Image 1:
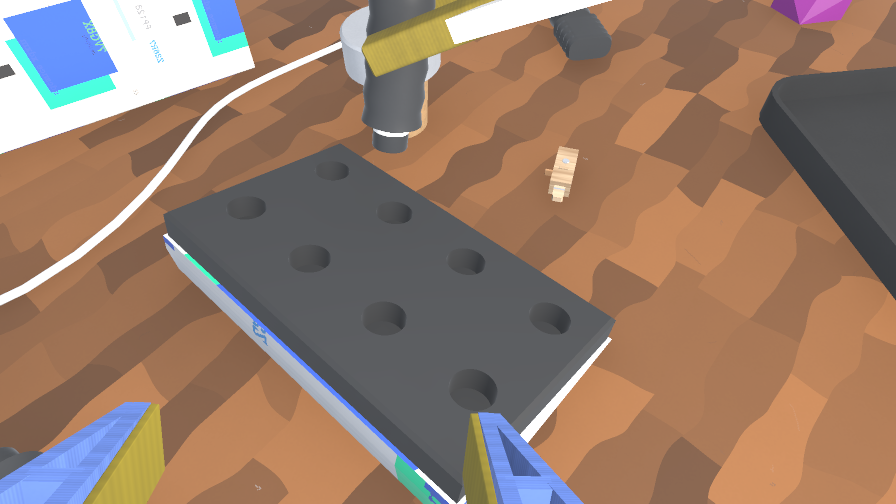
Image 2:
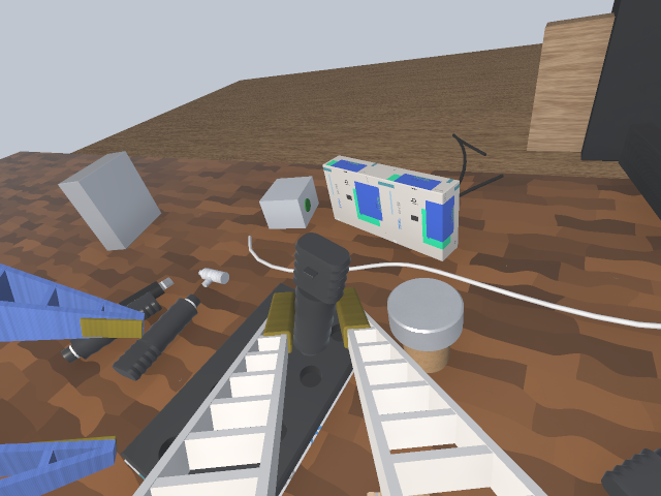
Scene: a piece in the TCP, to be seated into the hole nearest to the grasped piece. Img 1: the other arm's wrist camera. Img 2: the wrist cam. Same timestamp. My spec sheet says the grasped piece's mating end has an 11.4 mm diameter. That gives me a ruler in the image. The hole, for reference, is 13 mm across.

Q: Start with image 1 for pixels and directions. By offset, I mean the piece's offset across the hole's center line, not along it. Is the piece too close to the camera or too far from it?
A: Too far
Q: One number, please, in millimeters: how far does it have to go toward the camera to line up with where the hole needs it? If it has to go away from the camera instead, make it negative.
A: +1.2 mm
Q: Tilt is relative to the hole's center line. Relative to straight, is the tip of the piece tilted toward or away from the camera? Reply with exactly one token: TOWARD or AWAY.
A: TOWARD
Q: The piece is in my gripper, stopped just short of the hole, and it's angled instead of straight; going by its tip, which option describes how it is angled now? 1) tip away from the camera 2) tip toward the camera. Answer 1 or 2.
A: 2
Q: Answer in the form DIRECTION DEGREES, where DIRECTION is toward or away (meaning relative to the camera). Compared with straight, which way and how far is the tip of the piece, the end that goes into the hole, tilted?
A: toward 7
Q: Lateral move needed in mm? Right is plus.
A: 3.5 mm
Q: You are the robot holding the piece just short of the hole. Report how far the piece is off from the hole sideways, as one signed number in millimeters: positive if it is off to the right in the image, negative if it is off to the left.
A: -3.5 mm
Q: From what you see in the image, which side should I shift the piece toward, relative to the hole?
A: The right
